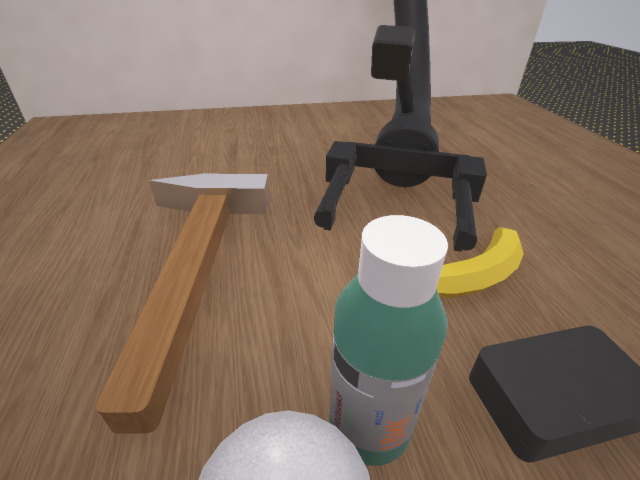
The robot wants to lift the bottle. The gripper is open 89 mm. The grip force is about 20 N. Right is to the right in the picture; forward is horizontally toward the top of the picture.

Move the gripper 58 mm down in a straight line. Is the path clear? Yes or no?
No
